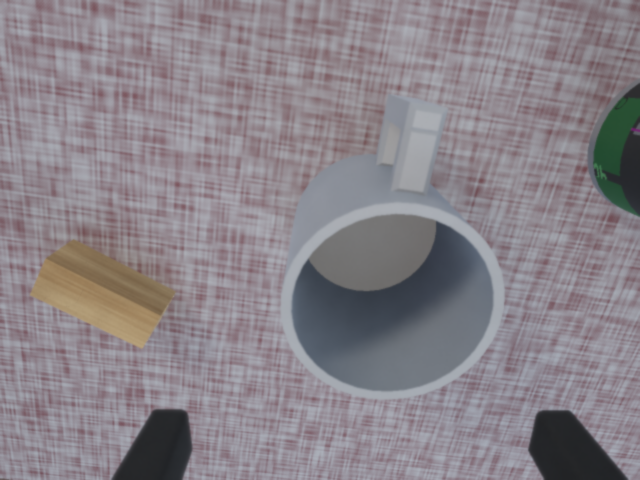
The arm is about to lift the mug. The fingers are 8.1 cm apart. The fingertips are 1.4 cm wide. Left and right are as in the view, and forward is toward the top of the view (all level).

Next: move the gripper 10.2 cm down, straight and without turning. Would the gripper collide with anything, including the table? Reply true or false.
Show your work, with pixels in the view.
Path of the gripper's tip: (361, 432) to (341, 259)
Height above the table: 12.6 cm to 2.4 cm
After 4.6 cm, a finger hits the mug at (492, 339).
Answer: true
